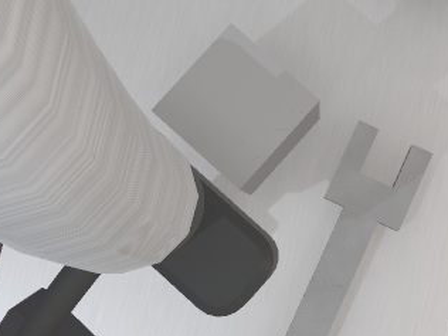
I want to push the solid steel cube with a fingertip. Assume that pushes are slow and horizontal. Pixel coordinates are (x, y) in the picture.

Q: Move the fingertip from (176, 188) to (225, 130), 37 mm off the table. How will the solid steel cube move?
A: It slides along with almost no turn.
